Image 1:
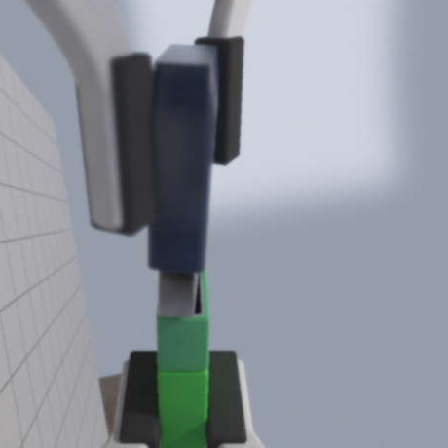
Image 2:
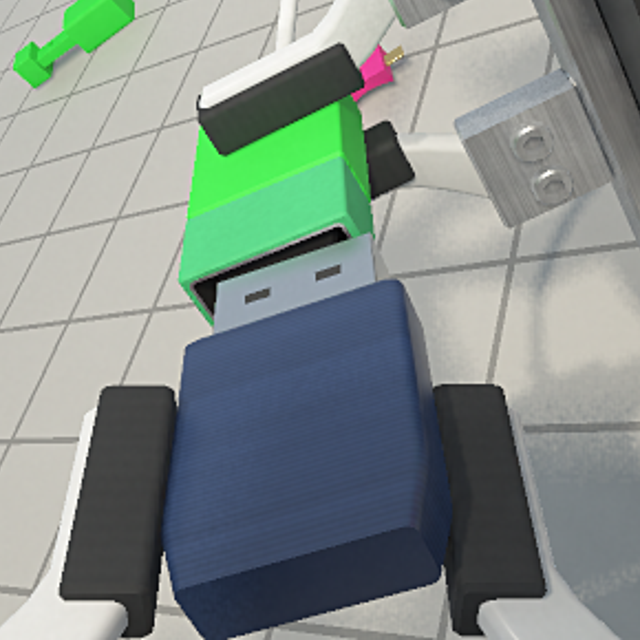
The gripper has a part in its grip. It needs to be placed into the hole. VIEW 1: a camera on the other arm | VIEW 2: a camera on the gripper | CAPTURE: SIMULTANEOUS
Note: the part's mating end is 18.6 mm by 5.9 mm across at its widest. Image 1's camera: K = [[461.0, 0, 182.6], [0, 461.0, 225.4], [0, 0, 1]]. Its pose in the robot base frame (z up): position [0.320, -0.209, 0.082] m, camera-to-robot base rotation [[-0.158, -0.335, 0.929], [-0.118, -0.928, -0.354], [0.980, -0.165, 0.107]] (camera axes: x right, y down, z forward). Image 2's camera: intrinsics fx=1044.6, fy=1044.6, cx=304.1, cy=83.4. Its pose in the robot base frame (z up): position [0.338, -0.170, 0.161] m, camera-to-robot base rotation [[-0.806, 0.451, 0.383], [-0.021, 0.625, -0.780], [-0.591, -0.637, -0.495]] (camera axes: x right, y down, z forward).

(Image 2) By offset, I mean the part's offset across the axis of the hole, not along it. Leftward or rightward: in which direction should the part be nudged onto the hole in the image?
Leftward

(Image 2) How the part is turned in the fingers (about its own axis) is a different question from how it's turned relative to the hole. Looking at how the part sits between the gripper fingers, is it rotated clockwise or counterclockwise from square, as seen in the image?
Counterclockwise

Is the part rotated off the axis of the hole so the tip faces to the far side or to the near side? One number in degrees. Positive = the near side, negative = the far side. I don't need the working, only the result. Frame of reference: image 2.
-2

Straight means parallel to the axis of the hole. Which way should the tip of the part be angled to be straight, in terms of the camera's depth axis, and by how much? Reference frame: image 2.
Toward the camera, 2°

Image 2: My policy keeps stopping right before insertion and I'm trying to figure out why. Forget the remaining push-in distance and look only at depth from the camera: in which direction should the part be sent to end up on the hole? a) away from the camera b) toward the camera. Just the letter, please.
a

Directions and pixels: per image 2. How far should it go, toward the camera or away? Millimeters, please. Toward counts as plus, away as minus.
-0.9 mm

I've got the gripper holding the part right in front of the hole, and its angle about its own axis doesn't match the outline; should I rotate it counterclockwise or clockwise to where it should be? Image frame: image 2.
Rotate it 5° counterclockwise.

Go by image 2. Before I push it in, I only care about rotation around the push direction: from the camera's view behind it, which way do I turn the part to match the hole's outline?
Counterclockwise
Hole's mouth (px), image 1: (183, 282)
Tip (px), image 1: (180, 285)
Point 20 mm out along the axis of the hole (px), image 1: (183, 181)
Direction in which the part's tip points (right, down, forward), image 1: [-0.03, 0.89, 0.46]
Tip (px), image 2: (302, 276)
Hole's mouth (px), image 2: (277, 274)
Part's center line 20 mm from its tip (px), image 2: (304, 407)
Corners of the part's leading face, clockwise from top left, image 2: (216, 282), (370, 231), (388, 270), (237, 319)
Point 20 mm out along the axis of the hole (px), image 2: (275, 409)
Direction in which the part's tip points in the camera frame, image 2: [-0.01, -0.47, 0.88]
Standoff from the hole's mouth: 1.4 mm
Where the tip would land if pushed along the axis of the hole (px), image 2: (302, 268)
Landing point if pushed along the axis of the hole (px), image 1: (180, 291)

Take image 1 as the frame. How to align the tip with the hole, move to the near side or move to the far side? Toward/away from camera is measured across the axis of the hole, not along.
Far side

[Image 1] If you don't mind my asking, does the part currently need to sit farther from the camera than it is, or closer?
farther

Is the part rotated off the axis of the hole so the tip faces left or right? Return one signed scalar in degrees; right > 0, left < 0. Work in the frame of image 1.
-2

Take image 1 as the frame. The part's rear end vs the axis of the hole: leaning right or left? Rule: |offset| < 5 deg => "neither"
neither
